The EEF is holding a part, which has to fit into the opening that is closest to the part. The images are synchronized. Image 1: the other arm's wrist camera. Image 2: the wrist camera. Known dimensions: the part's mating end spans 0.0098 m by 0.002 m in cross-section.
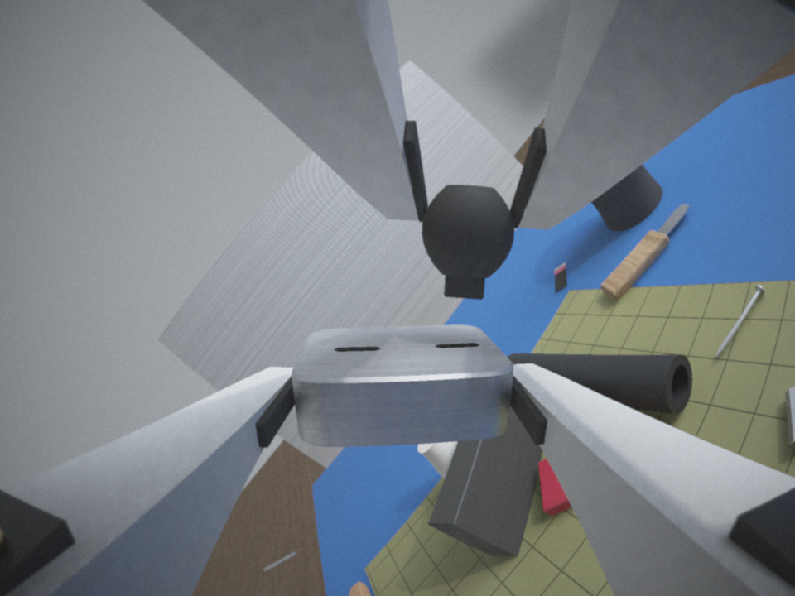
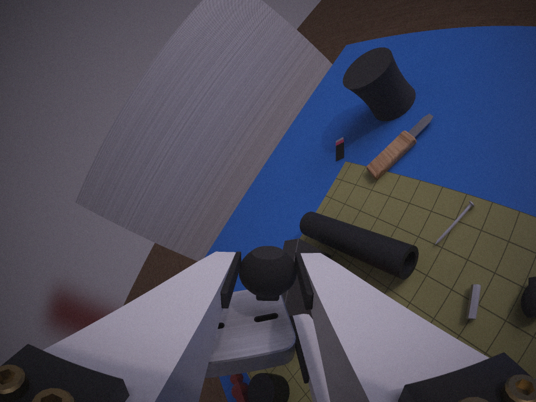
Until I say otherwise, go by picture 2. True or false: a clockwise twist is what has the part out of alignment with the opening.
True
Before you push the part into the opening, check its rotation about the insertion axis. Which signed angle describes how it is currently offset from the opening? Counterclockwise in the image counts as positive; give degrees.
-13°
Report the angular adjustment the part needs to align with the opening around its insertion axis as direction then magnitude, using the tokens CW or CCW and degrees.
CCW 13
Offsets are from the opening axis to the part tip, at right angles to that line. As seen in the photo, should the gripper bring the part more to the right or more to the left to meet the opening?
It should bring it more to the left.
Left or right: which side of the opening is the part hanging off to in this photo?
right
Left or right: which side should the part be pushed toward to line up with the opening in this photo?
left
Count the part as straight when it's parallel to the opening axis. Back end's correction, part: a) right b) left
b
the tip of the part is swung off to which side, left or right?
left
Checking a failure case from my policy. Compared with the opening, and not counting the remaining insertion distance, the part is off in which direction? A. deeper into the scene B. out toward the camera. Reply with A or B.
A
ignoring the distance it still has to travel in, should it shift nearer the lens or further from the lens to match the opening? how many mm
nearer the lens, 2 mm
